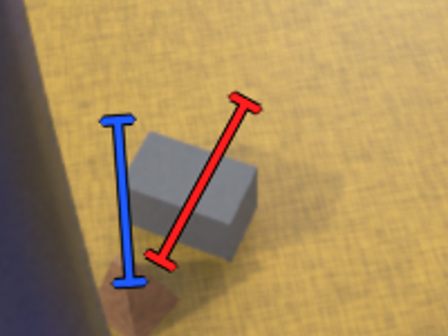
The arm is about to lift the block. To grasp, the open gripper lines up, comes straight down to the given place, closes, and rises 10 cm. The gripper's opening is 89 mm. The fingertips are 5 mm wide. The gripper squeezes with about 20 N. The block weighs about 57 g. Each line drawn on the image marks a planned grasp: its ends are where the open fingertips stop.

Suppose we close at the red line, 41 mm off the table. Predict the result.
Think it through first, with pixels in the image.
Open fingertips: [160, 260] and [245, 103]
Way in: clear.
Between the pads: nothing. They close 4 mm short of it.
Answer: The fingers miss it, and close on air.
